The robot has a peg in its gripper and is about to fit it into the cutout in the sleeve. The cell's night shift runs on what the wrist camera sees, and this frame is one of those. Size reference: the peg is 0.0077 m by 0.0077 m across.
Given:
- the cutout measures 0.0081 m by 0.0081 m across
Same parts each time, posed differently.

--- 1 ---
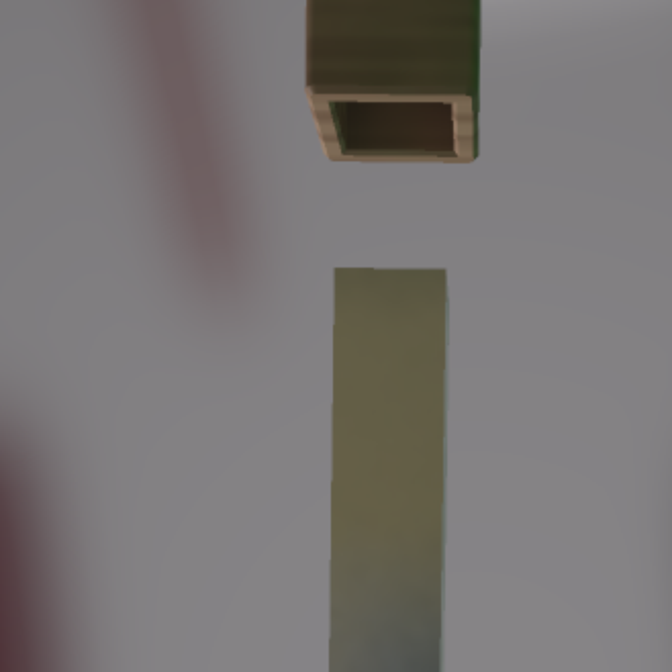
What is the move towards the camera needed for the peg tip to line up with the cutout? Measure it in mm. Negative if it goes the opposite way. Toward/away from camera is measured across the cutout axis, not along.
0.0
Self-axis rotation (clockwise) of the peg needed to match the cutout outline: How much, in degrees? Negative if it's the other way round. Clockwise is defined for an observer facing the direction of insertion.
0
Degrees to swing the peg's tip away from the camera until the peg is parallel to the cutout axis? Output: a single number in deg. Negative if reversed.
0
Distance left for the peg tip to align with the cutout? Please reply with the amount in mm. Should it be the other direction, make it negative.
0.0

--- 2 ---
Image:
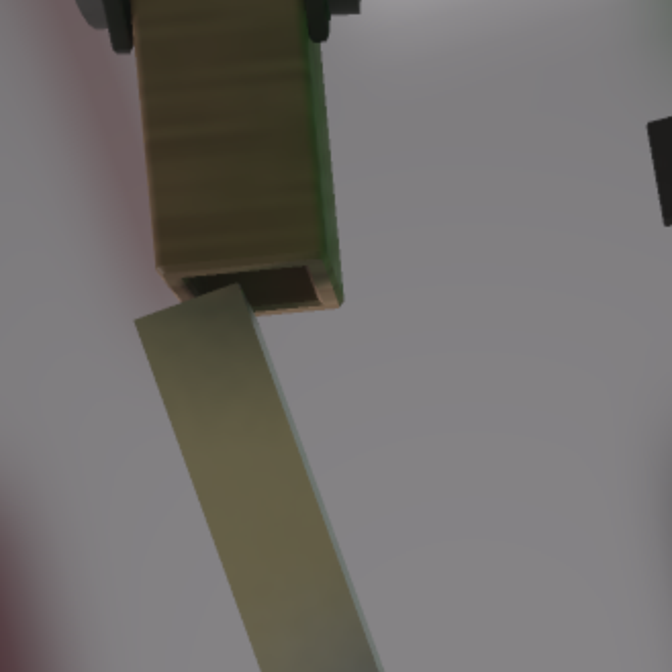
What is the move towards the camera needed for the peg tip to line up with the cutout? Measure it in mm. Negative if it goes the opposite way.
1.7
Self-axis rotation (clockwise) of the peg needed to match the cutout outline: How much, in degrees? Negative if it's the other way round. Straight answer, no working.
-1
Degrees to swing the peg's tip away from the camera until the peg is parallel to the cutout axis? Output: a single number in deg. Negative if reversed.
-3
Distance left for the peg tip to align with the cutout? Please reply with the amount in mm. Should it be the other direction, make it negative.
-4.3

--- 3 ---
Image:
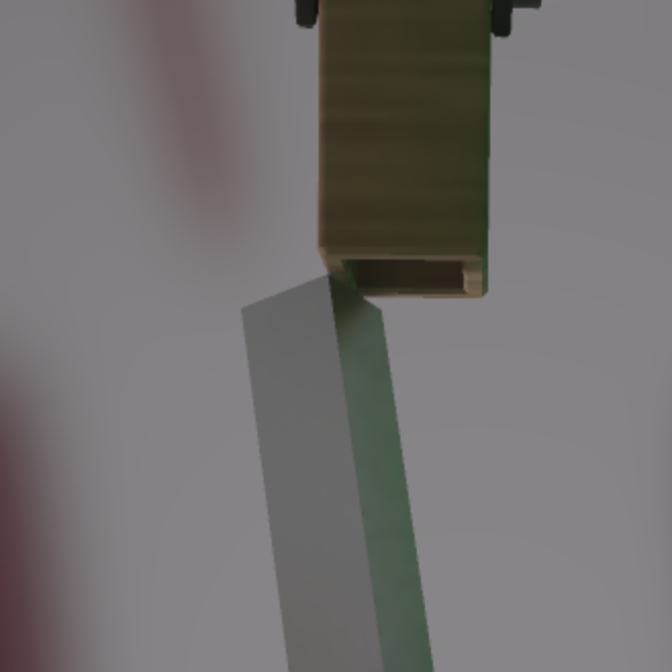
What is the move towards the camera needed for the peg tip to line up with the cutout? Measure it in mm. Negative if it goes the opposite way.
4.5
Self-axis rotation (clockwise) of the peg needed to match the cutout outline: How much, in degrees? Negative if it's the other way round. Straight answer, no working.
25
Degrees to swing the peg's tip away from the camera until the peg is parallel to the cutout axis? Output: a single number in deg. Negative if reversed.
-11
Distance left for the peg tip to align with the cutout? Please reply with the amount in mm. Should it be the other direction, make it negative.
-7.0

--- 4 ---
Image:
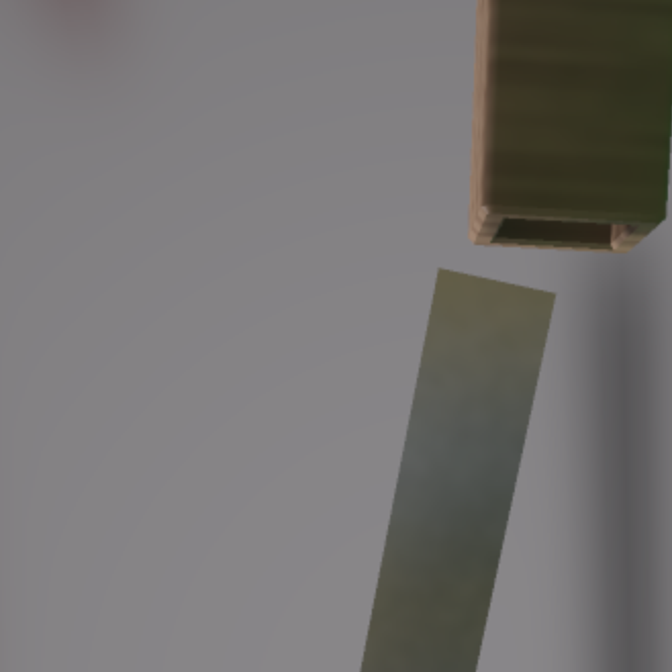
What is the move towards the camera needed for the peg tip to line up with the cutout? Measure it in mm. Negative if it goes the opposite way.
0.0
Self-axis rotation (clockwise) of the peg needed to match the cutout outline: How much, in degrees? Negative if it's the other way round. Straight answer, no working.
5
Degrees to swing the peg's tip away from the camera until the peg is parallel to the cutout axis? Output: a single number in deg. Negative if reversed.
0
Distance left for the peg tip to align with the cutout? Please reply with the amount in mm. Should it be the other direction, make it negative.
-4.1

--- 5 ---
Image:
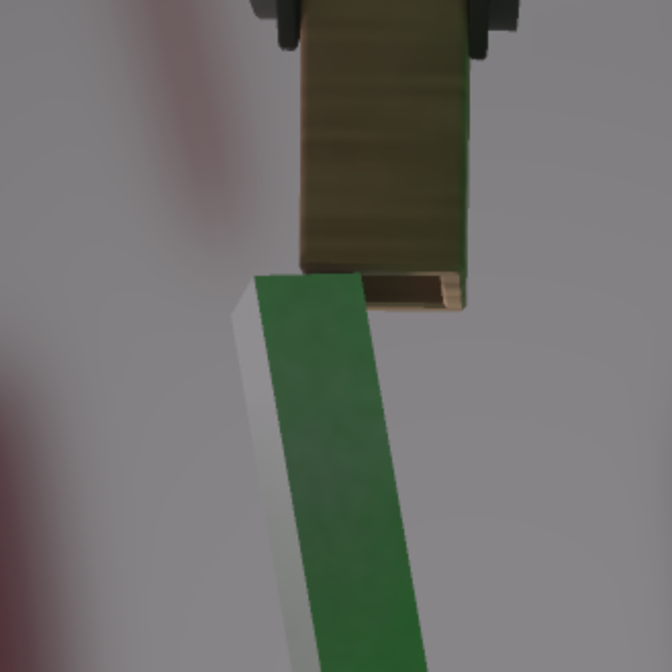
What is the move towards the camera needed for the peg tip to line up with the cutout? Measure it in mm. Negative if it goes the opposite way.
-2.7
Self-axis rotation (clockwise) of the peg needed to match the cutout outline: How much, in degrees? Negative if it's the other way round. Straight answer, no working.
-23
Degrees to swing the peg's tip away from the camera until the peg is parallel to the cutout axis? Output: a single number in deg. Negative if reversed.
-4
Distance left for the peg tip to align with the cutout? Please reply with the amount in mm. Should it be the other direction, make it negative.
-6.8
